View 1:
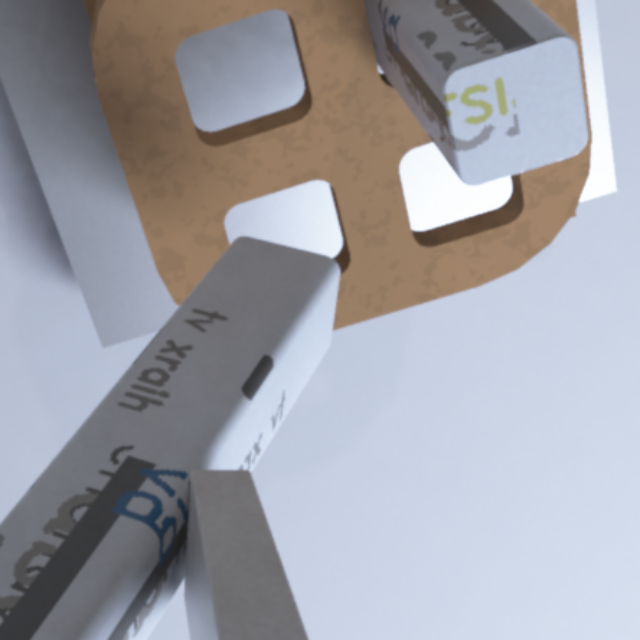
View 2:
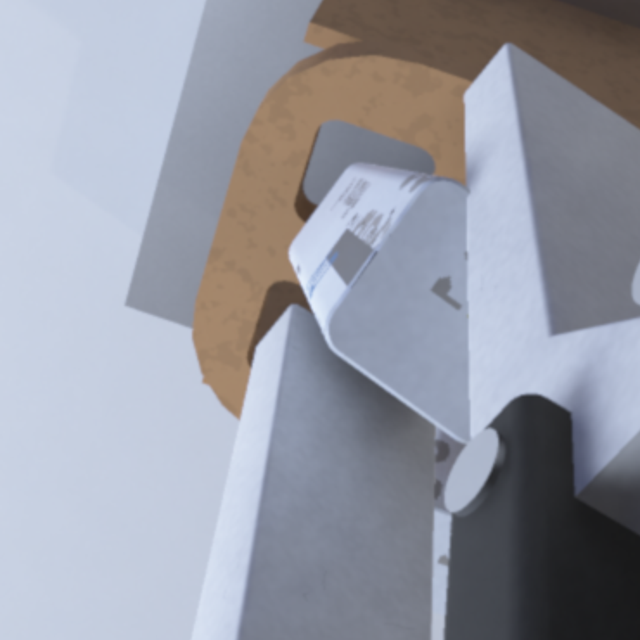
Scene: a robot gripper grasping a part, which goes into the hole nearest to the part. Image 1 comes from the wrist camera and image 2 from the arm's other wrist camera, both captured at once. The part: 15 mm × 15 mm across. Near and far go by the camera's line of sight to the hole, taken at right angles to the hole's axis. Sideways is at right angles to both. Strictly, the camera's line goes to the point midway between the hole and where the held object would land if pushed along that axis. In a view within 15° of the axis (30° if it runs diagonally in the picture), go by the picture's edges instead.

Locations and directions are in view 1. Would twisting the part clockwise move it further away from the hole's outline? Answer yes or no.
Yes
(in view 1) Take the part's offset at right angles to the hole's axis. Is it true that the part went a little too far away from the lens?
No
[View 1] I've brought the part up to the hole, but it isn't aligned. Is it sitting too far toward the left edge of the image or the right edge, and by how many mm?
The left edge, 3 mm
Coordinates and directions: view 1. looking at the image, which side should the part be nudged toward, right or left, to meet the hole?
right
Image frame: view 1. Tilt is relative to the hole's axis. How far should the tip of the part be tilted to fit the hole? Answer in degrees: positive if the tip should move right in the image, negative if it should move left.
-28°
